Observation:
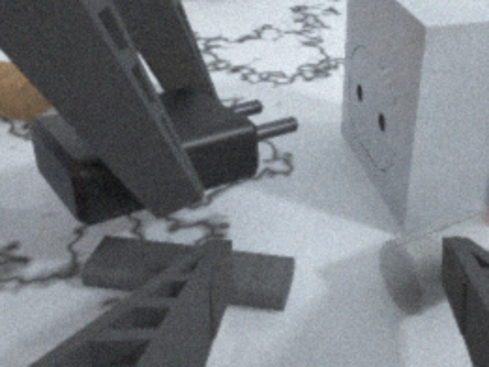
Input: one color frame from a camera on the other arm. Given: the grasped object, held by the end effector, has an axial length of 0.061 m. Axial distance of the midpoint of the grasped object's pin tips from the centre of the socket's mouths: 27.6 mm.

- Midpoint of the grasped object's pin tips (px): (277, 114)
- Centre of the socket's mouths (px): (370, 107)
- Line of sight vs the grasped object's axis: 62°
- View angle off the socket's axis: 71°
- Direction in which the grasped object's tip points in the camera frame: [0.80, -0.23, 0.55]
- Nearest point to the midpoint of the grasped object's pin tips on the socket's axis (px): (278, 117)
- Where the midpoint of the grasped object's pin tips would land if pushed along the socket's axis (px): (368, 104)
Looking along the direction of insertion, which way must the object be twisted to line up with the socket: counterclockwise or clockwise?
clockwise
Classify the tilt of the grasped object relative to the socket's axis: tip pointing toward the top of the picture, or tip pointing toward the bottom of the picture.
Up
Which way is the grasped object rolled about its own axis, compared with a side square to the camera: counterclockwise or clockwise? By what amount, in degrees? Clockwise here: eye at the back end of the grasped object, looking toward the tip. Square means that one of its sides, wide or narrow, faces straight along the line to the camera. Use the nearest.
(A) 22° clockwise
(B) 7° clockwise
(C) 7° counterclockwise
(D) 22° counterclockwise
A
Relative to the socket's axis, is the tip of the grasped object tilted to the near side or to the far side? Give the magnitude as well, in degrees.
Far side, 17°
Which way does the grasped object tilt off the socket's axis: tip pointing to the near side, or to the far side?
Far side
